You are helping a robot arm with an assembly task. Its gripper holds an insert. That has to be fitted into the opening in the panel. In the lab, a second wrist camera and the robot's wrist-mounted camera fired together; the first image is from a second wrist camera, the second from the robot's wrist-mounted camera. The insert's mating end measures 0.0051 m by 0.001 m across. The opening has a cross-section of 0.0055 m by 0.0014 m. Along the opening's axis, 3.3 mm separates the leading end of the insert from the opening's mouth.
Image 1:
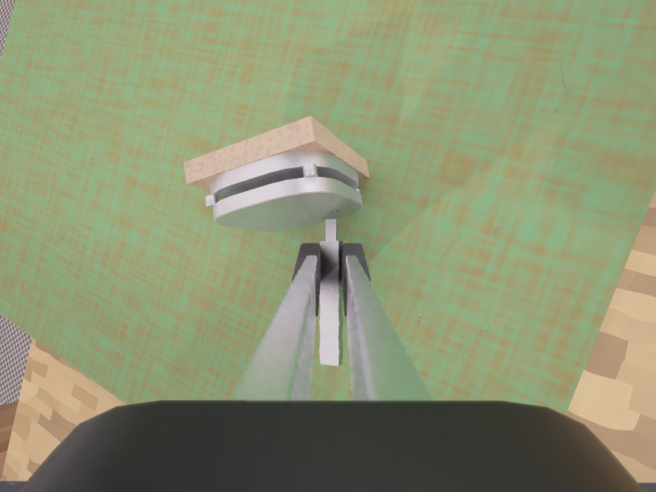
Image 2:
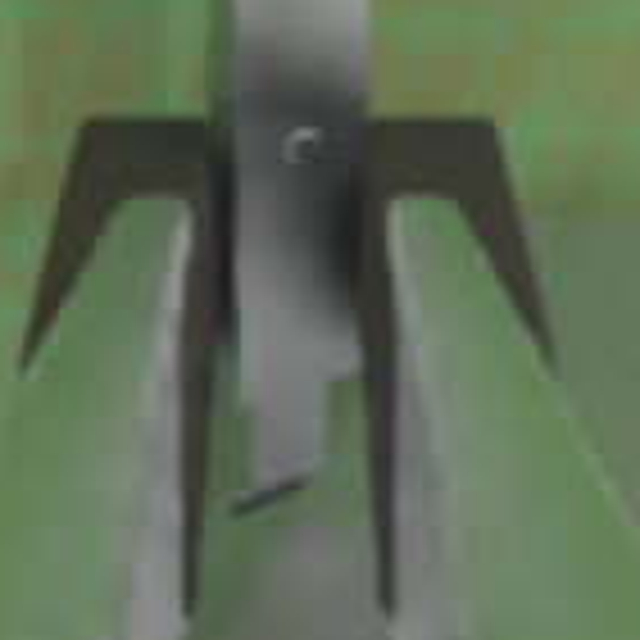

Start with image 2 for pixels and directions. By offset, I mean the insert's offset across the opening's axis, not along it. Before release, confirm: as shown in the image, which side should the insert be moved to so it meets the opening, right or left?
Left
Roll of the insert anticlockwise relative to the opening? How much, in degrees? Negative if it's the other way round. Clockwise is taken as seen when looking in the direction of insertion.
2
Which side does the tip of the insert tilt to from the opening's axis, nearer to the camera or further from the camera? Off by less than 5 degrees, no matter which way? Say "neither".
neither
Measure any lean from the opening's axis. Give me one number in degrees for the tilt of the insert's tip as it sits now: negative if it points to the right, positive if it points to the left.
+10°
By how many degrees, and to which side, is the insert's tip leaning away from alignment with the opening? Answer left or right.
10 degrees, left
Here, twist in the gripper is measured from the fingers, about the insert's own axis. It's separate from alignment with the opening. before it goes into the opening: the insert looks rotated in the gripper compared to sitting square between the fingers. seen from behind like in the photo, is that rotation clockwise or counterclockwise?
counterclockwise
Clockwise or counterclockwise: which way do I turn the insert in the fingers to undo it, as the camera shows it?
clockwise
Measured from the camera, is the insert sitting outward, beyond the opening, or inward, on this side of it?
Inward
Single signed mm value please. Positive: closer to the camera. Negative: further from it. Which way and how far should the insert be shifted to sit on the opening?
-1.6
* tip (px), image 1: [331, 219]
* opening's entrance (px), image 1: [334, 211]
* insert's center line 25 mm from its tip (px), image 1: [331, 276]
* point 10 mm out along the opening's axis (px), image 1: [338, 234]
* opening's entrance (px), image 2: [267, 494]
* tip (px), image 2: [288, 473]
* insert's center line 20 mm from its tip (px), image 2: [288, 246]
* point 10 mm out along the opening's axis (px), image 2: [242, 395]
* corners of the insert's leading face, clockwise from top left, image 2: [251, 480], [318, 457], [325, 466], [257, 489]
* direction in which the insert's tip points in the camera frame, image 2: [0.00, 0.79, 0.61]
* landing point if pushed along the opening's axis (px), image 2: [296, 505]
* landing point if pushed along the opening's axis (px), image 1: [330, 212]
